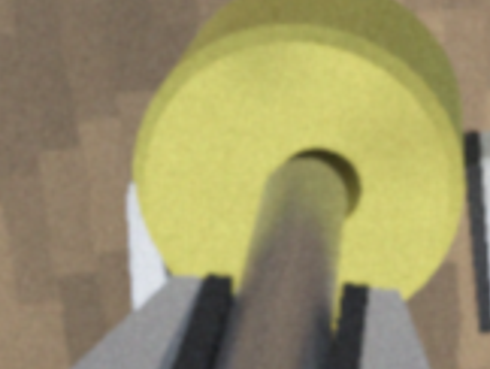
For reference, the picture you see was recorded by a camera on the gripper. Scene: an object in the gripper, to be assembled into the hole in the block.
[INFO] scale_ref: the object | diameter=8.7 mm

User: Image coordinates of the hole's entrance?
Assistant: [318, 188]
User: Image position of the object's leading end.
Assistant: [304, 195]
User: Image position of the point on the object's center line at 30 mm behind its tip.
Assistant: [283, 313]
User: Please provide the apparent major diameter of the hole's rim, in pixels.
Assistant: 88 px
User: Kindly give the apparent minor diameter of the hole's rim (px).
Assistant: 81 px
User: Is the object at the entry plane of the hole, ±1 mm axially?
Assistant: no
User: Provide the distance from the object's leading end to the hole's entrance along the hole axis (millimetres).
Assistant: 10.7 mm
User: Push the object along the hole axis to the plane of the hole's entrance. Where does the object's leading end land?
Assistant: [314, 161]
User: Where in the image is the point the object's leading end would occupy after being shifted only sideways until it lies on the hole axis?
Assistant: [309, 223]
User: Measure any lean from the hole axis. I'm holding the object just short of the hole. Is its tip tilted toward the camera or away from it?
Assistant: Away from the camera.
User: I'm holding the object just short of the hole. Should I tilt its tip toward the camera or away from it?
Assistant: Toward the camera.
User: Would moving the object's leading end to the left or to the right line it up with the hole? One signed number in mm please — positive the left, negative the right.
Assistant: -1.3
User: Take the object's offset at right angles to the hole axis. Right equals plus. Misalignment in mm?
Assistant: -1.3 mm
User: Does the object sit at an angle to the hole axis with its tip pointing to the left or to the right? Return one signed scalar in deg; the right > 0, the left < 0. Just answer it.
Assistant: -2
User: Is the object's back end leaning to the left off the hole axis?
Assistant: no
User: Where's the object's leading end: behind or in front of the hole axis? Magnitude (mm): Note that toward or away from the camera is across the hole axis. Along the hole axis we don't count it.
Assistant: in front, 2.9 mm
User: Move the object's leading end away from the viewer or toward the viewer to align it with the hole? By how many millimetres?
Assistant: away, 2.9 mm
